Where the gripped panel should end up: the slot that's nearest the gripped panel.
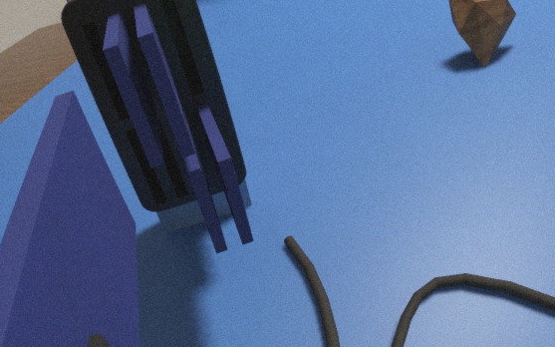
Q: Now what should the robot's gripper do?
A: It's lined up and straight, so slide it straight in.
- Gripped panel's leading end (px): (98, 166)
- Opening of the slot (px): (107, 73)
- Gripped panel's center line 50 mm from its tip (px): (85, 302)
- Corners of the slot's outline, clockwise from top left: (81, 26), (94, 21), (132, 116), (120, 120)
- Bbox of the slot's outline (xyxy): [81, 21, 132, 120]
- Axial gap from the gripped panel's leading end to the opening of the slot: 77.7 mm
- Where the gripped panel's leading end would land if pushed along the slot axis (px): (108, 73)
